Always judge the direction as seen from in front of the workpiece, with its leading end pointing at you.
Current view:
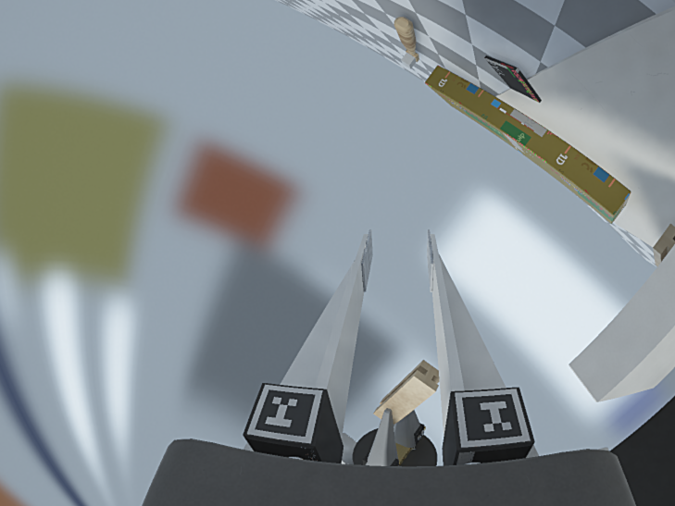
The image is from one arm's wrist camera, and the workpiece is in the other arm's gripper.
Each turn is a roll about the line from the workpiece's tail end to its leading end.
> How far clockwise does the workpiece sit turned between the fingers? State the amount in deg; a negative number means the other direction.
-8
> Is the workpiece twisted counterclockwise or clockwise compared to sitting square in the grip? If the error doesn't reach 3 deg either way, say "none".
counterclockwise
